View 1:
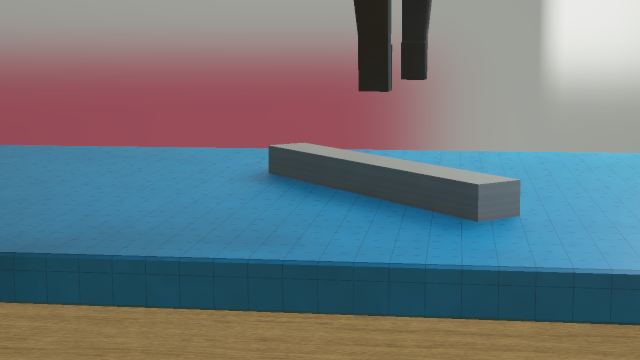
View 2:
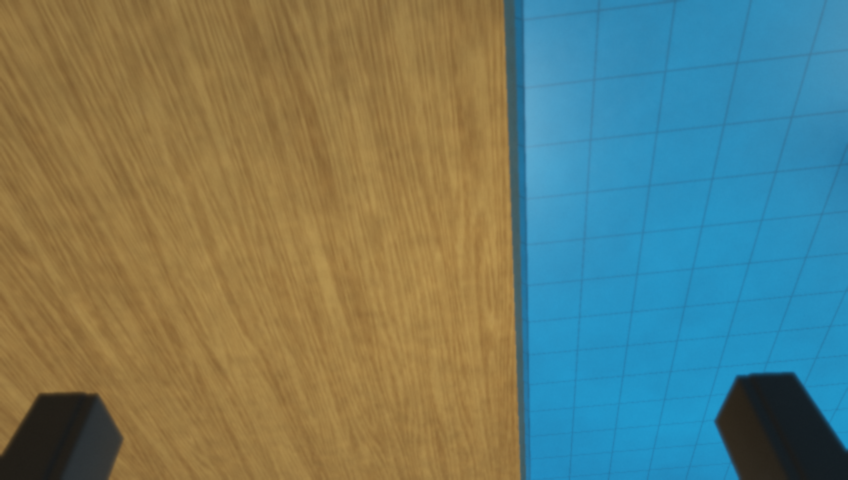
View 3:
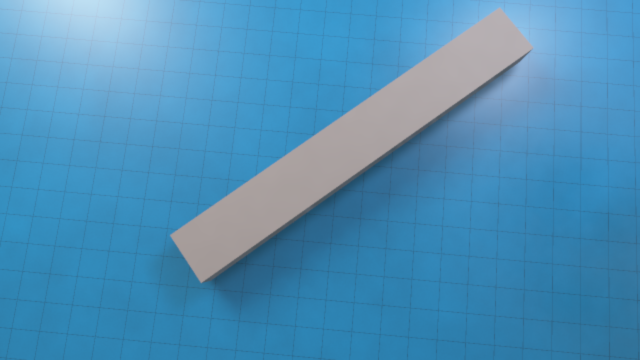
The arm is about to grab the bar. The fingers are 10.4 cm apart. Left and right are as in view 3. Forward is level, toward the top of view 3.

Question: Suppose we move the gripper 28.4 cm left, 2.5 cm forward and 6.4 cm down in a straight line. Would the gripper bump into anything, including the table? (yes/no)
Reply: no
